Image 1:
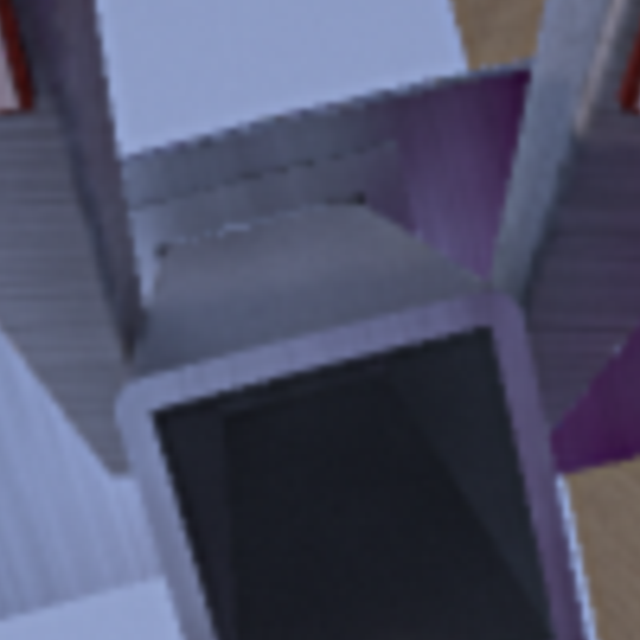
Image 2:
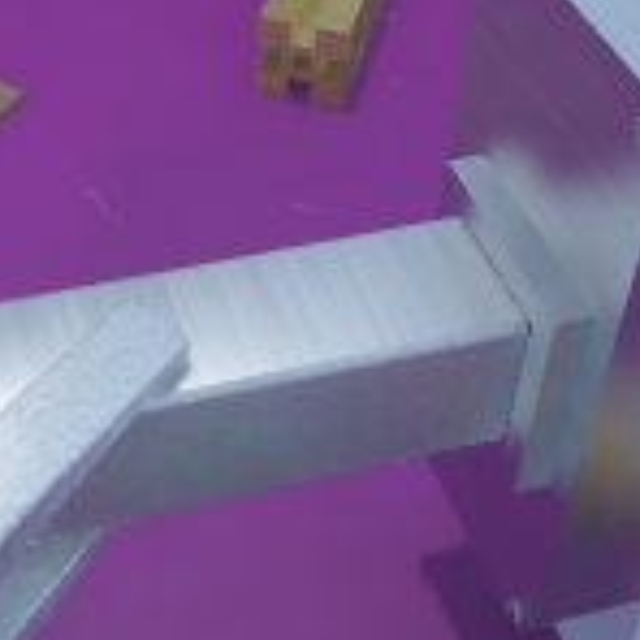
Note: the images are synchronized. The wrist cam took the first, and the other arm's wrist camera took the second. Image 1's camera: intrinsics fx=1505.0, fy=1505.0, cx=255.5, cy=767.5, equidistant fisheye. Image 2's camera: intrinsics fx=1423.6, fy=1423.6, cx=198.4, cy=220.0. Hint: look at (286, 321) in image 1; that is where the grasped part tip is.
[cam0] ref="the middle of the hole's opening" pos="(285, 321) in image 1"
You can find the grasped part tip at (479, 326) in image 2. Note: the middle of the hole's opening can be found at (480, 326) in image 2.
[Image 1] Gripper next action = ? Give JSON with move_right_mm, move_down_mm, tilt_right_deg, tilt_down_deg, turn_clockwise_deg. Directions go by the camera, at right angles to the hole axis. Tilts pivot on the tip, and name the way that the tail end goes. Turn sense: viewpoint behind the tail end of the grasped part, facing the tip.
{"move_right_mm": -0.1, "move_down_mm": 0.0, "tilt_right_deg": 0, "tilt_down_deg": 0, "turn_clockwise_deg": 0}
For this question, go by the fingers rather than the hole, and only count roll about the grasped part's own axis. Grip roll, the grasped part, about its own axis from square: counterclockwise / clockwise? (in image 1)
Counterclockwise
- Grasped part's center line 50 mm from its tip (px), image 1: (309, 382)
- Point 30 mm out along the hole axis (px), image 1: (297, 354)
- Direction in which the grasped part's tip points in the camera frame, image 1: [-0.03, -0.42, 0.91]
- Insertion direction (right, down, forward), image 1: [-0.03, -0.42, 0.91]
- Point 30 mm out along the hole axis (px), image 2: (323, 358)
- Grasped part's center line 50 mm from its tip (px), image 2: (213, 381)
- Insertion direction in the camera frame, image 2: [0.96, -0.17, 0.22]
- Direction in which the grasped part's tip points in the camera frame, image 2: [0.96, -0.17, 0.22]
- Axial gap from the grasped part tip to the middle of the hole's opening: 0.2 mm
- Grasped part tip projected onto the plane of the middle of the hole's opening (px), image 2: (480, 326)
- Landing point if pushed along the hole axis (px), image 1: (286, 321)
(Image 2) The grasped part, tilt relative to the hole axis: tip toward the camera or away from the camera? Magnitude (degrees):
0°
